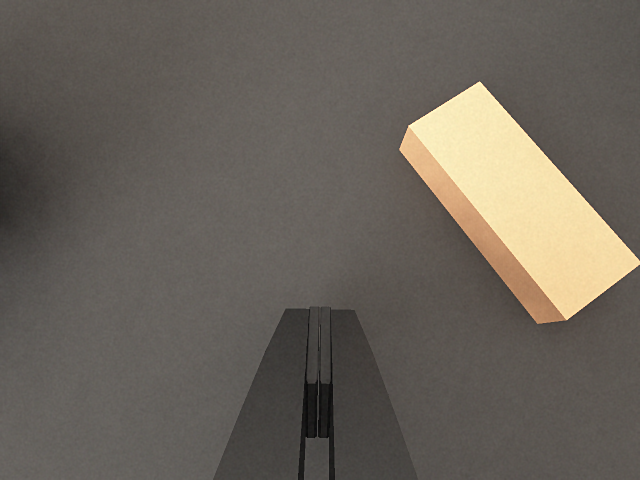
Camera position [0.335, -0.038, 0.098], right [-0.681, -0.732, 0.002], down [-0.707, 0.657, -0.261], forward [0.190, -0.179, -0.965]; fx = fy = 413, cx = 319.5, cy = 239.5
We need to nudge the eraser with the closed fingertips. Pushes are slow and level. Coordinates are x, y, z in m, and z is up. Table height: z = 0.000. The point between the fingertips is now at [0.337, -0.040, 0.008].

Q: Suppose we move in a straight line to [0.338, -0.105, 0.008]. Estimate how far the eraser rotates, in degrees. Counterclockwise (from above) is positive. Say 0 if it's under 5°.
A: -28
